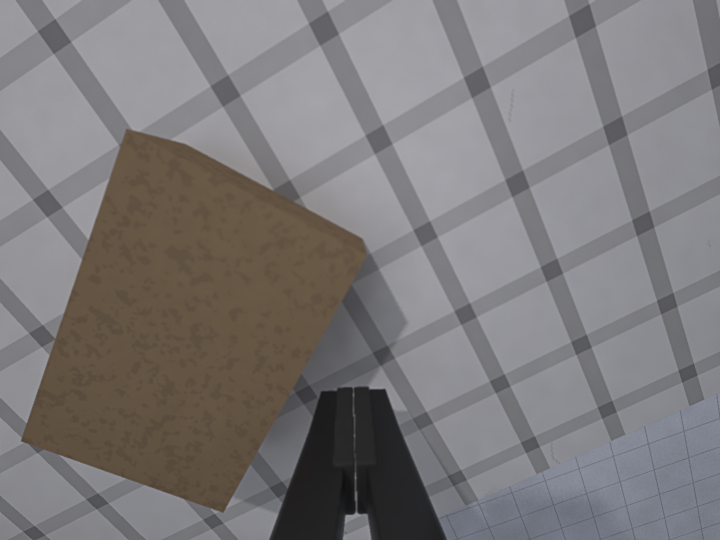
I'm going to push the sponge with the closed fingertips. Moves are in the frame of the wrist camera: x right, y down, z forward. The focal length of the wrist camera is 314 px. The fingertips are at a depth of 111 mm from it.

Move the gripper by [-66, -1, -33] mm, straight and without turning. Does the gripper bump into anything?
Yes.

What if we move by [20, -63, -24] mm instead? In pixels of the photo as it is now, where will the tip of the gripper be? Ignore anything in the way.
[423, 218]

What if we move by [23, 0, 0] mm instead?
[420, 407]
